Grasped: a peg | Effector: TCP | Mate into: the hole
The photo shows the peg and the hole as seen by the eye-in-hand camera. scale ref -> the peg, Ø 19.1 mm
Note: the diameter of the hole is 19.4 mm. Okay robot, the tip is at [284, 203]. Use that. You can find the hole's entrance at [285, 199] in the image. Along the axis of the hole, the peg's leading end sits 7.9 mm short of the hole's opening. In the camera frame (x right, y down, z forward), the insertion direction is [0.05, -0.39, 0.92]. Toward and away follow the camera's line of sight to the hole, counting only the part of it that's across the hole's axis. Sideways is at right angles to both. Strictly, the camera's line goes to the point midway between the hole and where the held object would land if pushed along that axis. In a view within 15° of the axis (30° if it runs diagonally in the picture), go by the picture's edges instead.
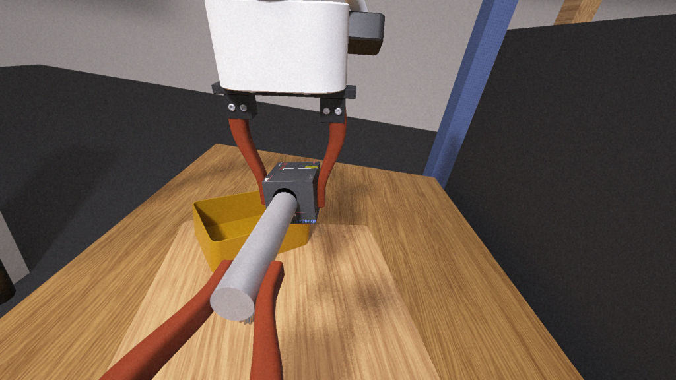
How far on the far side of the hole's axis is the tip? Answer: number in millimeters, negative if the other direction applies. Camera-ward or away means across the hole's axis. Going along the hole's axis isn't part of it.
-1
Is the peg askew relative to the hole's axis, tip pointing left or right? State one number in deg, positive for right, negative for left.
0
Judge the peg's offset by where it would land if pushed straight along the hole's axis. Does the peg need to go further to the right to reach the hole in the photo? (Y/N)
N
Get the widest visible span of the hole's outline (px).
25
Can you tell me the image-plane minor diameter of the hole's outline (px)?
22
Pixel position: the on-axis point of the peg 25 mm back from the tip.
[276, 220]
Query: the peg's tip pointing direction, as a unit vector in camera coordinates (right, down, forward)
[0.05, -0.39, 0.92]
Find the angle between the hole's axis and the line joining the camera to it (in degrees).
29
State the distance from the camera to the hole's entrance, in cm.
21.9 cm
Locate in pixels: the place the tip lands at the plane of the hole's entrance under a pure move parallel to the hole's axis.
[287, 199]
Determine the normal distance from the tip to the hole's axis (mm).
2
